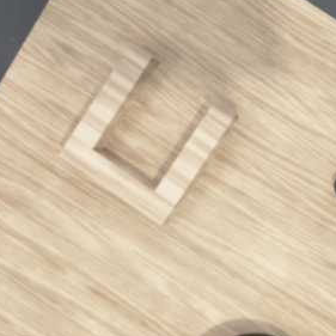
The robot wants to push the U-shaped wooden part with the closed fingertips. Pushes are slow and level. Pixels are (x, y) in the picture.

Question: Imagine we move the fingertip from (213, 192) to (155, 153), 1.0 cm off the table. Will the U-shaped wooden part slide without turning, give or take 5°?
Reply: Yes.
